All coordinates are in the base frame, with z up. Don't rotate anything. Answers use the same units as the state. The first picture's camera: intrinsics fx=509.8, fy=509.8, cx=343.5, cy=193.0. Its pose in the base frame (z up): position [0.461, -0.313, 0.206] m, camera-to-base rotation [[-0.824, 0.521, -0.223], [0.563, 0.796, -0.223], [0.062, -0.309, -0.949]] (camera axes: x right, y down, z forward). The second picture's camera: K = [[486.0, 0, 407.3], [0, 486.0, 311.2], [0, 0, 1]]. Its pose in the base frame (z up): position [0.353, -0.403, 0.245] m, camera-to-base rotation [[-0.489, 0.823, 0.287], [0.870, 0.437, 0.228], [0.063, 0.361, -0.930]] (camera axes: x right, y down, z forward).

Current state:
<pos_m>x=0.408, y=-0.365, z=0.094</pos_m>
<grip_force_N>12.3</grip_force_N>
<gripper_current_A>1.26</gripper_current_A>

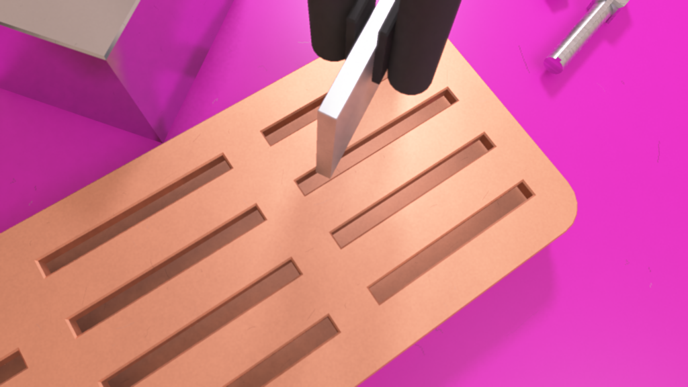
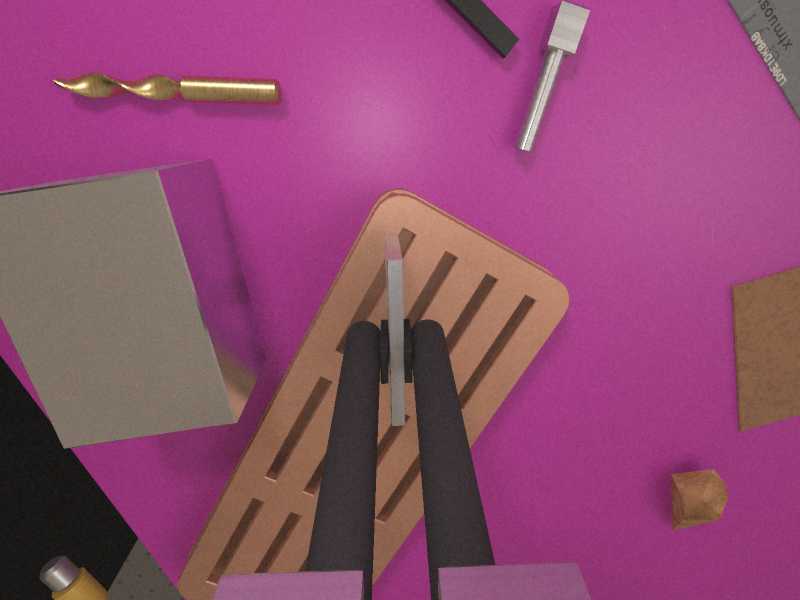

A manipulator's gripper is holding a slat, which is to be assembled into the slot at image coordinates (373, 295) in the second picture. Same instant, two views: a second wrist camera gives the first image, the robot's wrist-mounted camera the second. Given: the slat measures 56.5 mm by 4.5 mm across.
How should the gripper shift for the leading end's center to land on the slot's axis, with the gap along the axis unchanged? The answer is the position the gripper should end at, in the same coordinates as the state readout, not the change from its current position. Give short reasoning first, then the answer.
Now at x=0.408, y=-0.365, z=0.094
Move by x=0.002, y=-0.007, z=0.000
x: 0.408 + 0.002 = 0.410
y: -0.365 - 0.007 = -0.372
z: 0.094 + 0.000 = 0.094
So: x=0.410, y=-0.372, z=0.094
